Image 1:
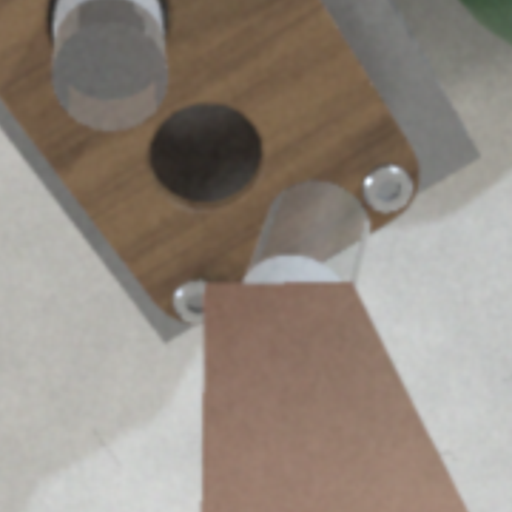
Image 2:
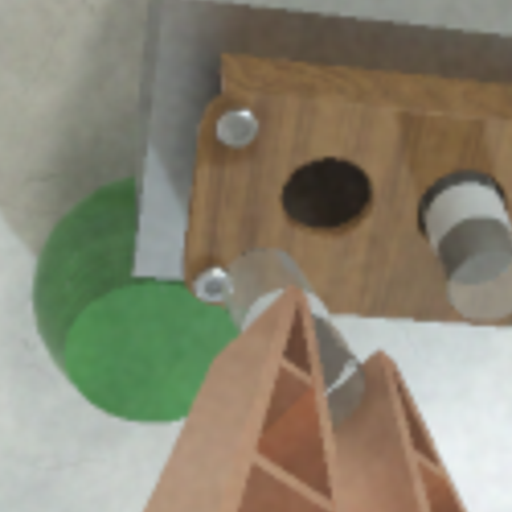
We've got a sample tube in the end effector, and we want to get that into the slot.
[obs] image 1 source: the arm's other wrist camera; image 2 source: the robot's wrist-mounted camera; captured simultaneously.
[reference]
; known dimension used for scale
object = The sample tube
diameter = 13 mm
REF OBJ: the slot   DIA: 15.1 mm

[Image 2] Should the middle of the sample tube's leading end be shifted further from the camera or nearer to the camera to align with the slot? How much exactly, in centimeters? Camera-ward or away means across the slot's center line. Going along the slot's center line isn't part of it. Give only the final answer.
0.58 cm nearer
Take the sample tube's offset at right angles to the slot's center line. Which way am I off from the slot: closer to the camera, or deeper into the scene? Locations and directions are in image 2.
Deeper into the scene.
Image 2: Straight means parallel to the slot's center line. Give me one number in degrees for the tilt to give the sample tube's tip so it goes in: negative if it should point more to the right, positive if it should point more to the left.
-9.2°
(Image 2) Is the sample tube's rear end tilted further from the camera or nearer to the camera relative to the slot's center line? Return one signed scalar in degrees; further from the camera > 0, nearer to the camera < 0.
-13.5
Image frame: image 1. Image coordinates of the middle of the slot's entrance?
[206, 158]
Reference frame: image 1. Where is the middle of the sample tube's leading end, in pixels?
[319, 223]
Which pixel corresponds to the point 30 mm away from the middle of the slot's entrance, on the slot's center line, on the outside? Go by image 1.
[224, 262]
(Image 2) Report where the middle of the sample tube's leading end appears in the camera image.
[261, 284]
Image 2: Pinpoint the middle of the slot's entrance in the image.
[327, 199]
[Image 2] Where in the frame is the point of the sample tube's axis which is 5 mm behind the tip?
[267, 295]
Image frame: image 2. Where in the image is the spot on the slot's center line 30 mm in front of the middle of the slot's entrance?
[350, 310]
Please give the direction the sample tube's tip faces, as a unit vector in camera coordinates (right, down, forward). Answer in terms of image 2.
[-0.23, -0.33, 0.92]
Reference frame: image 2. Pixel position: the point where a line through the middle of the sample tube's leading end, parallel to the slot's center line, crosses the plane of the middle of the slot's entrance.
[256, 240]
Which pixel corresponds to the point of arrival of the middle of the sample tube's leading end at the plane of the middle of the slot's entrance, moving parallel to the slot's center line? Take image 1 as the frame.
[307, 183]
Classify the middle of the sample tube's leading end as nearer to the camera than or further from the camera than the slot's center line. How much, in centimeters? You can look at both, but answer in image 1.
0.68 cm further
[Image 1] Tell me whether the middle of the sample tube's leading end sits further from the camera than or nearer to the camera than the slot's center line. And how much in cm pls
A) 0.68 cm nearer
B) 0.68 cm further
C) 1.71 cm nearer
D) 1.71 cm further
B
